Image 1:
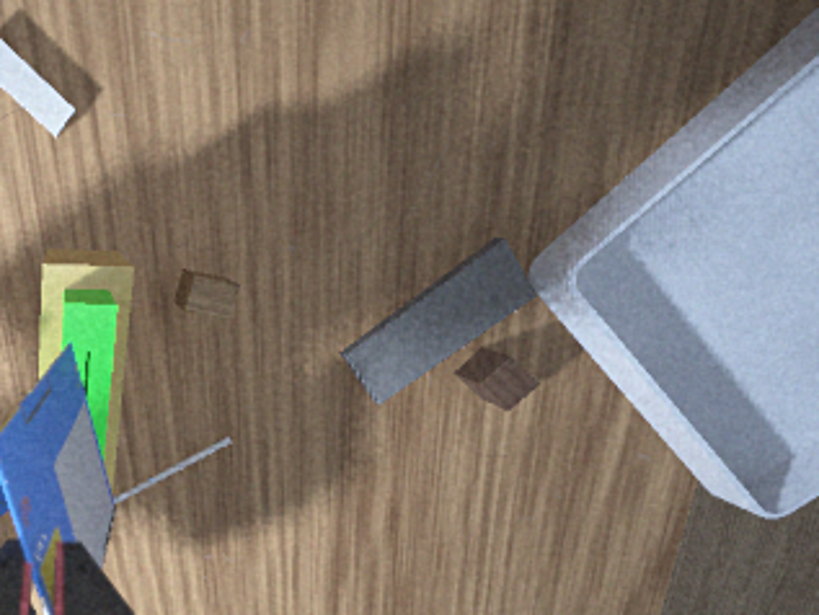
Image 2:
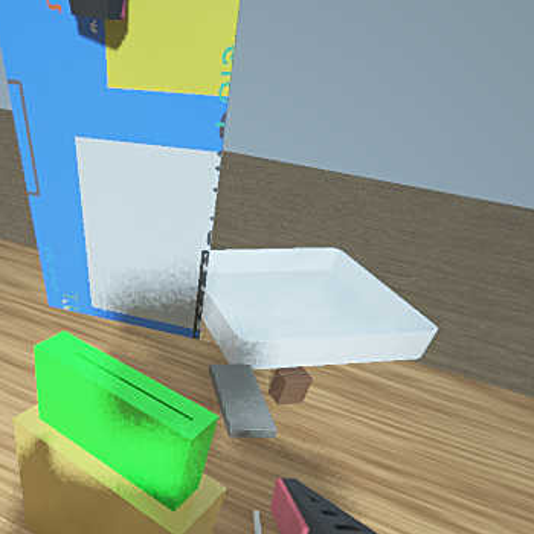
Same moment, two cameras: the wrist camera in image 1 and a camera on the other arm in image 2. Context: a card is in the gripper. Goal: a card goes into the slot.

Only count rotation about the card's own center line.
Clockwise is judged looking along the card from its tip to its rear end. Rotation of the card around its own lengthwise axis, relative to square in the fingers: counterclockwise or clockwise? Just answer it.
Clockwise
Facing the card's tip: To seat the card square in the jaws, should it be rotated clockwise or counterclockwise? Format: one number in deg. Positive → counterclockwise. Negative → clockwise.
+19
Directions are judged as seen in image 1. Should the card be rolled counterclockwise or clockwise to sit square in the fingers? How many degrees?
Clockwise, 19°
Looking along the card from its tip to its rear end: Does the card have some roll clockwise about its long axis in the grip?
Yes
